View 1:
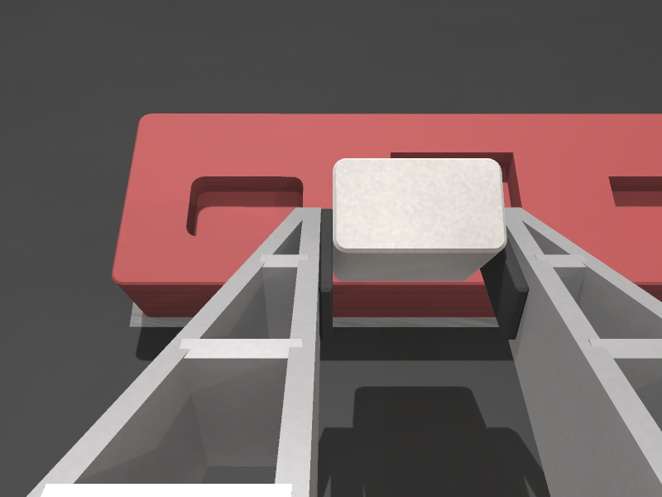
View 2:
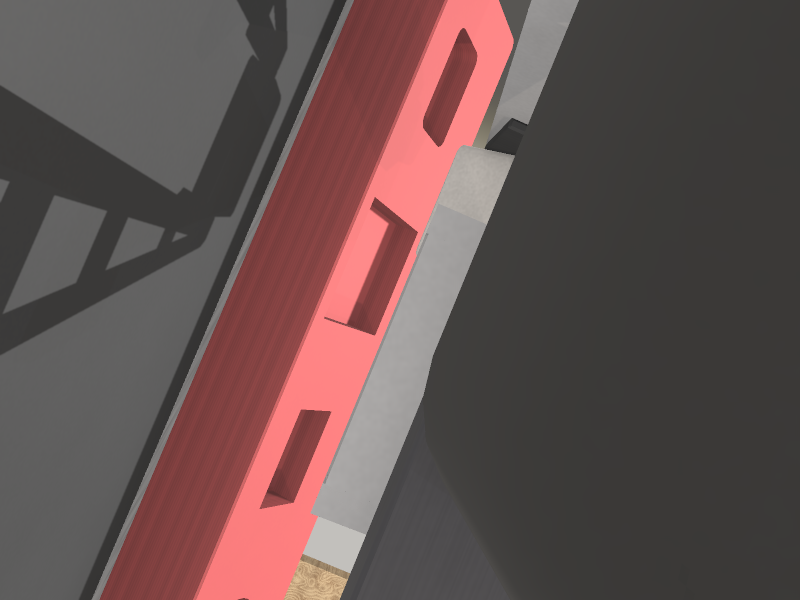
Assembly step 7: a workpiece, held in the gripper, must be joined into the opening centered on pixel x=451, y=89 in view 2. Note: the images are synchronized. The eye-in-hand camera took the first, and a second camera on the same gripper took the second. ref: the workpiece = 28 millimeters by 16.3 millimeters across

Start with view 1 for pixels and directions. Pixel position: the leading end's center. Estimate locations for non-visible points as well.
(400, 242)

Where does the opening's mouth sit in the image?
(245, 205)

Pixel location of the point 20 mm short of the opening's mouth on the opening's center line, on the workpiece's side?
(233, 162)

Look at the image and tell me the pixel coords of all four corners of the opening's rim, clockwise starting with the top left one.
(192, 176), (303, 176), (301, 236), (184, 236)

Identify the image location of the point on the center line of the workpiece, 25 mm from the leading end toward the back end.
(418, 203)

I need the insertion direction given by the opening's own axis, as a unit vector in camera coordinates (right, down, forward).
[0.00, 0.43, 0.90]

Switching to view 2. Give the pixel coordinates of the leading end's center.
(452, 211)

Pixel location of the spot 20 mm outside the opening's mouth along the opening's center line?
(517, 106)

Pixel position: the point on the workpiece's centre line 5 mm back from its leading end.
(470, 216)

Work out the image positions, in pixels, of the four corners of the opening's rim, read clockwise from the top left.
(462, 23), (479, 56), (440, 150), (420, 124)

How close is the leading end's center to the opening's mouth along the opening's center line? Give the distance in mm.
22.9 mm

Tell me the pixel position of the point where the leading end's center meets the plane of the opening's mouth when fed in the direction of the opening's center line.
(369, 184)

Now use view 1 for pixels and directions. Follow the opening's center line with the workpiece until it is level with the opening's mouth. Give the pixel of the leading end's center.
(390, 283)

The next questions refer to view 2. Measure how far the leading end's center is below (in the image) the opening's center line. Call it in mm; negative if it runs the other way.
28.7

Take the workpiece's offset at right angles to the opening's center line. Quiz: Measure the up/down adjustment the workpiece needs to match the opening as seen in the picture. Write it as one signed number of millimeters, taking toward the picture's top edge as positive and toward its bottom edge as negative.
+28.7 mm

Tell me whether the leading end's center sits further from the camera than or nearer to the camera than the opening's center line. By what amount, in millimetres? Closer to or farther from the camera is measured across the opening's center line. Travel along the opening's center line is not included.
Nearer, 31.1 mm

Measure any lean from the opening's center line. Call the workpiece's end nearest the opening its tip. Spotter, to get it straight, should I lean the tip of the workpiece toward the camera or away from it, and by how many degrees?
Toward the camera, 10°

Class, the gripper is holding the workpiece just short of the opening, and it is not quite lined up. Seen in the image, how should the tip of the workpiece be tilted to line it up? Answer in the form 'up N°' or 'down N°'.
up 3°

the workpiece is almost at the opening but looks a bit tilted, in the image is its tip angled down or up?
its tip is angled down.
